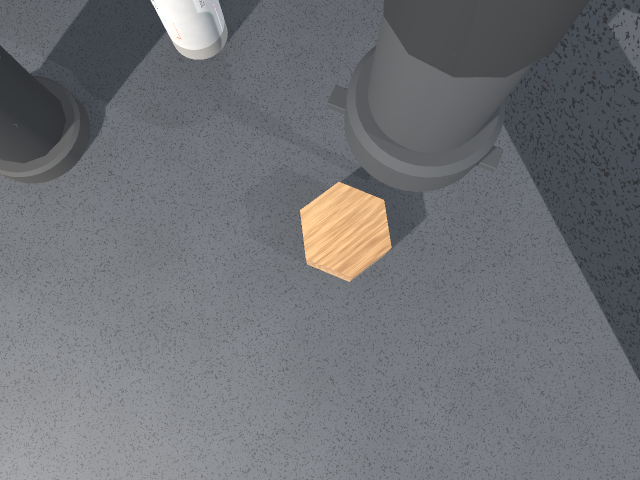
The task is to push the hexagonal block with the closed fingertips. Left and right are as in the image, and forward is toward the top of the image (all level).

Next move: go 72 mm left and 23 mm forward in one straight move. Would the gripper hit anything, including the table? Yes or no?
No
